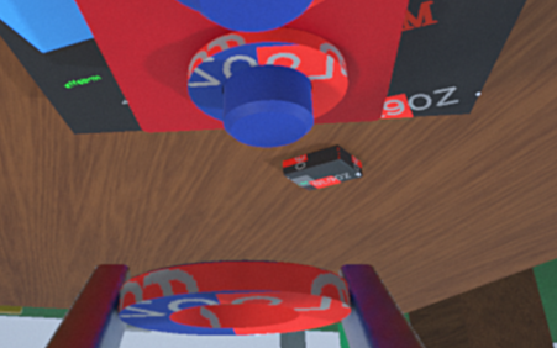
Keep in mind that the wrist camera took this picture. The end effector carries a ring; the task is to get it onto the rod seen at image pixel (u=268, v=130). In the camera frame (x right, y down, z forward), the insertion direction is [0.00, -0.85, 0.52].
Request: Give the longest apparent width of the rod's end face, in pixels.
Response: 75 px
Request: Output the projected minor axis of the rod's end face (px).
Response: 35 px
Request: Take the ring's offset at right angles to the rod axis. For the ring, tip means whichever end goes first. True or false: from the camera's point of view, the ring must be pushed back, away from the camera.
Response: True
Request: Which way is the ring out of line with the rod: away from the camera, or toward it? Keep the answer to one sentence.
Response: It is out of line toward the camera.
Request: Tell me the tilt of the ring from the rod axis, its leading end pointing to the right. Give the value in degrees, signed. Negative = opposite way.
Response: -1
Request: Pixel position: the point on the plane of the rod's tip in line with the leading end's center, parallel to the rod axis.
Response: [234, 95]
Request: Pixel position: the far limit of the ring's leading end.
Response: [237, 312]
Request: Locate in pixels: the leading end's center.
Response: [234, 290]
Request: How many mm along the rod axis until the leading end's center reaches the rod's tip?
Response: 42 mm
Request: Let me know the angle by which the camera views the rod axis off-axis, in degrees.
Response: 62°
